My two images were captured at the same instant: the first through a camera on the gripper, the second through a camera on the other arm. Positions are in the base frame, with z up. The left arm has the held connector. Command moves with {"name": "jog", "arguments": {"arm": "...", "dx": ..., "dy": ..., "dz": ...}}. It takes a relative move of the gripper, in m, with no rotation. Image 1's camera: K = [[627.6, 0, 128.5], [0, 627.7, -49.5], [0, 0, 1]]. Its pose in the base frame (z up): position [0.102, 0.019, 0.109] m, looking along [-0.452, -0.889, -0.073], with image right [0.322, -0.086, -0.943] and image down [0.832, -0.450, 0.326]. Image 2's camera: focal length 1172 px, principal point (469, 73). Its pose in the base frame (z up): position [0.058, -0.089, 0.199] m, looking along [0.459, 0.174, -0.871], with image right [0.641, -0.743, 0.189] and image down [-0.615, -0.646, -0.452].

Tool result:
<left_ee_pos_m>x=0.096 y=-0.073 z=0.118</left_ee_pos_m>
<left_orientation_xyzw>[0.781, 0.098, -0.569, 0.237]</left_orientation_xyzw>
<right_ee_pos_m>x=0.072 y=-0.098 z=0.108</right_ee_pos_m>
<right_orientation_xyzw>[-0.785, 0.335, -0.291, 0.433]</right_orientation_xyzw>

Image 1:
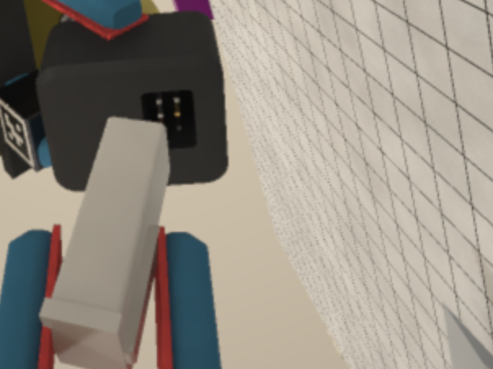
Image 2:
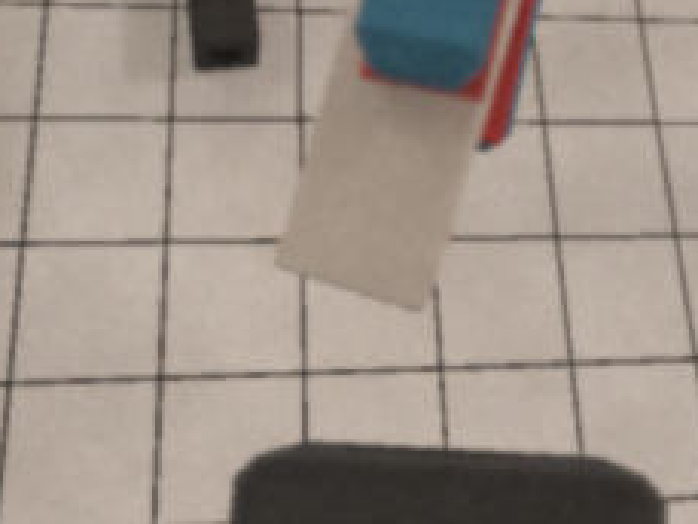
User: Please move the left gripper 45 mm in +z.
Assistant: {"name": "jog", "arguments": {"arm": "left", "dx": 0.000, "dy": 0.000, "dz": 0.045}}
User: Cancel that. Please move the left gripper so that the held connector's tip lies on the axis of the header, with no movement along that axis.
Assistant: {"name": "jog", "arguments": {"arm": "left", "dx": 0.005, "dy": -0.005, "dz": -0.003}}
